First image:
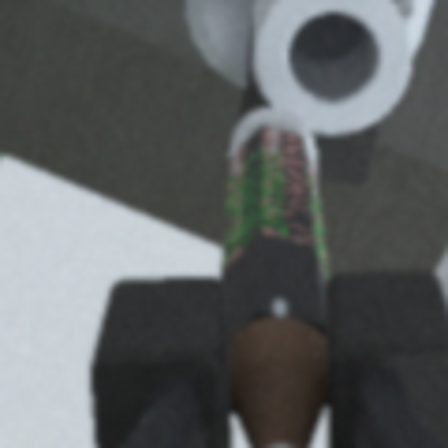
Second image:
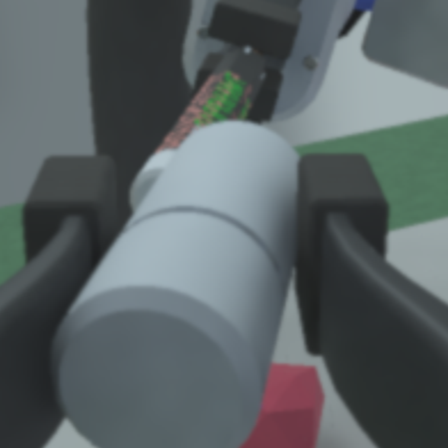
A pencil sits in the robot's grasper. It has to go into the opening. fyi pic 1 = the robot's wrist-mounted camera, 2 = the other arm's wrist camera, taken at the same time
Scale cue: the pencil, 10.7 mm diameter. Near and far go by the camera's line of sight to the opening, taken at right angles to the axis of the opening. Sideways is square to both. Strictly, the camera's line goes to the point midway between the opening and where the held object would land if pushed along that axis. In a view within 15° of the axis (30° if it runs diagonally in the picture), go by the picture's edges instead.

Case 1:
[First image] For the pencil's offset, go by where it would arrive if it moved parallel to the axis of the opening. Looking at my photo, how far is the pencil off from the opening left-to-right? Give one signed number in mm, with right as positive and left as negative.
-8 mm
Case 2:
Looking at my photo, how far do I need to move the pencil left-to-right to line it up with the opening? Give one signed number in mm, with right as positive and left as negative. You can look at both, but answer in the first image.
+8 mm
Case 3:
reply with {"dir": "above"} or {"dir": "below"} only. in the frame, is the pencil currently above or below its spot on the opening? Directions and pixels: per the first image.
{"dir": "below"}
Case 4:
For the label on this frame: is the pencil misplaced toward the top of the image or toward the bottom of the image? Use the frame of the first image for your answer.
Bottom
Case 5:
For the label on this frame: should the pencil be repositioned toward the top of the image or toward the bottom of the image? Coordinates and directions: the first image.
Top
